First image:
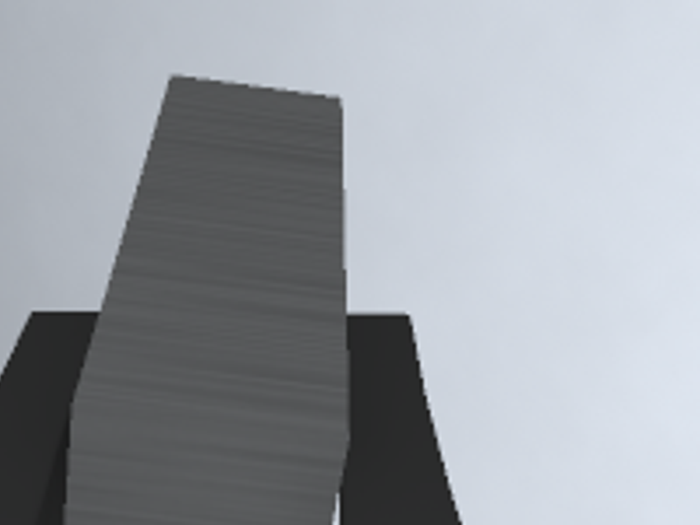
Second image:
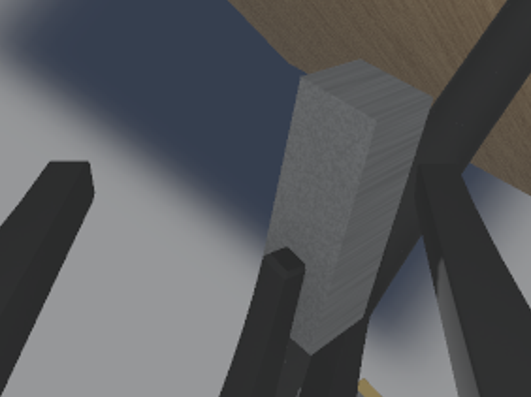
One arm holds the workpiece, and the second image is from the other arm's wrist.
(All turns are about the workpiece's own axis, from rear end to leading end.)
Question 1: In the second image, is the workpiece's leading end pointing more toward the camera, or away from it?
toward
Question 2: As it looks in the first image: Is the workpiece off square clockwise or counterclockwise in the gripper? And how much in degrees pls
8 deg clockwise
